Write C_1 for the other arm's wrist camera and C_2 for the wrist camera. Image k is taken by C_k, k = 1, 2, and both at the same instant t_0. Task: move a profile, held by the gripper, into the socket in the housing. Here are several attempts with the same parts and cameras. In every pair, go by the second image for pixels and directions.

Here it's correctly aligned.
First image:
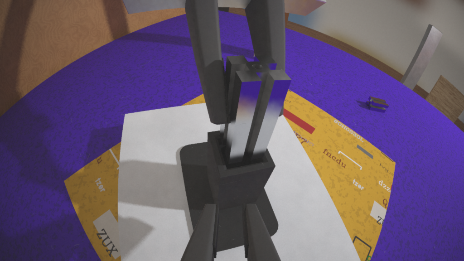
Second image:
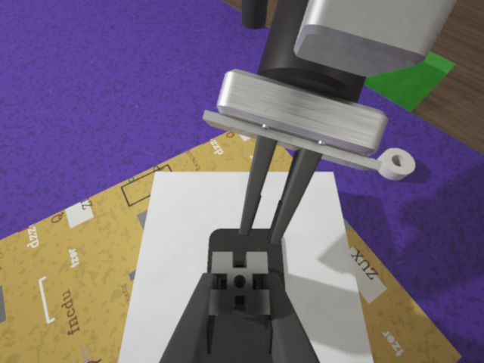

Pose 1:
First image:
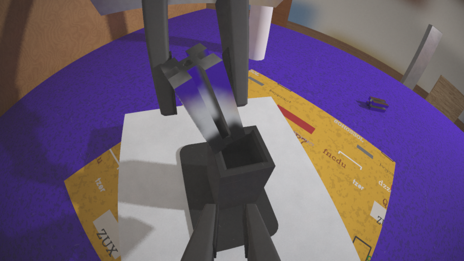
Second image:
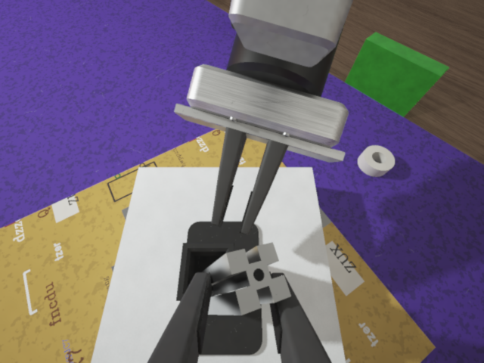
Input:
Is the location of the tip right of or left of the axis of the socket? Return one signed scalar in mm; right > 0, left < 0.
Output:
9
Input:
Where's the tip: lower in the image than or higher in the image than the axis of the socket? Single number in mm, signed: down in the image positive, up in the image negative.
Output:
10
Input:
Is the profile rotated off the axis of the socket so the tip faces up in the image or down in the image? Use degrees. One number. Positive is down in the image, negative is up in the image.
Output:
4
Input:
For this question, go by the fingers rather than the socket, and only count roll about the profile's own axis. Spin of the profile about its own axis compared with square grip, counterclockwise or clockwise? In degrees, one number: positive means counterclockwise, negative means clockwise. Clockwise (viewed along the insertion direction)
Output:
17
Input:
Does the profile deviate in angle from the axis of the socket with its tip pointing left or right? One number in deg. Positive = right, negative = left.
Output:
-20

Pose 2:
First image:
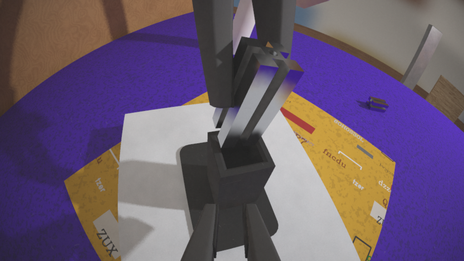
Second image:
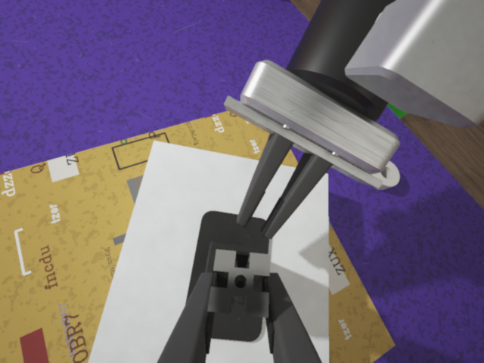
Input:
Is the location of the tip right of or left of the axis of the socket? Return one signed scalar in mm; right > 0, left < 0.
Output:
3
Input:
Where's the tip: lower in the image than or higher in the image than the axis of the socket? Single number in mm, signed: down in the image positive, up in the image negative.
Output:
6
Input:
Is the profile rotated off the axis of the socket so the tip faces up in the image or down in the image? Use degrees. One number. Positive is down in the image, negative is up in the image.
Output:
8
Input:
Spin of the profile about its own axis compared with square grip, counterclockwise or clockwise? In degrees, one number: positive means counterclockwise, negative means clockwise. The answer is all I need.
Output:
-5
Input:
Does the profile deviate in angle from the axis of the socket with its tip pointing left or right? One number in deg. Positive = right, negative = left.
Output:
9
